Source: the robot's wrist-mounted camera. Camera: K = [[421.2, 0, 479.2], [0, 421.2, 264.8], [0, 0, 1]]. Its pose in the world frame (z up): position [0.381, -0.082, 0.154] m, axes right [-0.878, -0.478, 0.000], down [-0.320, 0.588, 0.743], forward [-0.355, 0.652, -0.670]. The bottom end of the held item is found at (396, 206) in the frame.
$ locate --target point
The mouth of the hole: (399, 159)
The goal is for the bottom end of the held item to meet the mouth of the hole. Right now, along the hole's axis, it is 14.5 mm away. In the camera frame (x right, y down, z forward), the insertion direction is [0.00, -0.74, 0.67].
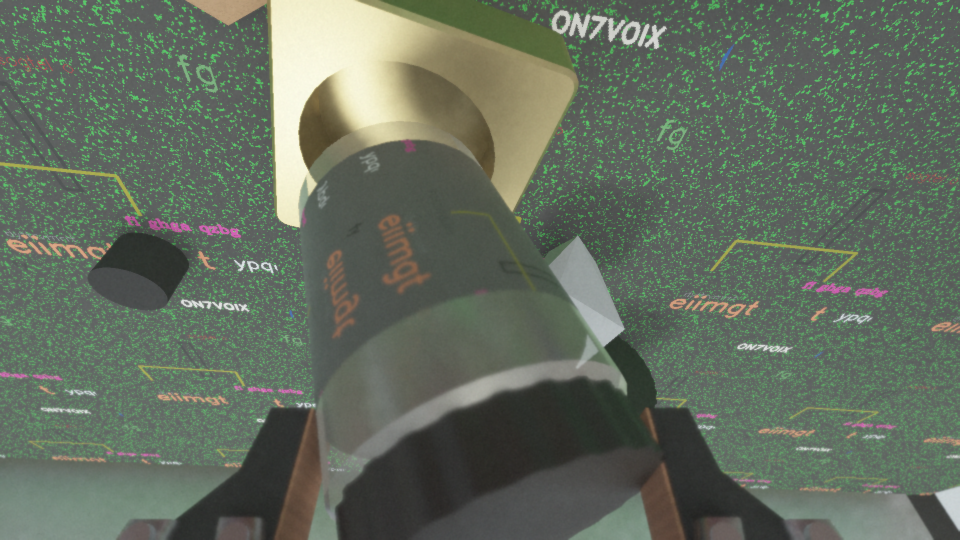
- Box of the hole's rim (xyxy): [299, 61, 494, 229]
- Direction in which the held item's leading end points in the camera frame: [-0.34, -0.66, 0.67]
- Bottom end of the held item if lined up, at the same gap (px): (393, 185)
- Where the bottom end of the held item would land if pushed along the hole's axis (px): (402, 179)
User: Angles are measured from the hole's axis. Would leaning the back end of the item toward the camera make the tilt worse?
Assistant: Yes
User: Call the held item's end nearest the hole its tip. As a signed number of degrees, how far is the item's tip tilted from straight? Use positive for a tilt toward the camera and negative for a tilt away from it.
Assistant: -9°
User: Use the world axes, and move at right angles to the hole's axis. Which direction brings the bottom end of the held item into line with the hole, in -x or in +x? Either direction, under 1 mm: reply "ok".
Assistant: +x
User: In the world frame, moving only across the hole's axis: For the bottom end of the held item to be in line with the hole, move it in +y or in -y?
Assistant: -y
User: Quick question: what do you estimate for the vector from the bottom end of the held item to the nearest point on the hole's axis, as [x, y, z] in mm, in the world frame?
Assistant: [4.0, -7.5, 0.0]
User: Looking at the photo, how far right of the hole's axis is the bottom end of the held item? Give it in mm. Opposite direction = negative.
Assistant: 2
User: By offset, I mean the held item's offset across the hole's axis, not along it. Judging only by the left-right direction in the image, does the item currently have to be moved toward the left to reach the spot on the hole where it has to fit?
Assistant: Yes
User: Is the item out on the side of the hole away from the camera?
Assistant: Yes
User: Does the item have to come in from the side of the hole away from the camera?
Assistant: Yes
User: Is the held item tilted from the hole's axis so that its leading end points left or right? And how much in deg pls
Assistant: Left, 18°
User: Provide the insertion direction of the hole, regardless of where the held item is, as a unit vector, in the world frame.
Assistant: [0.00, 0.00, -1.00]
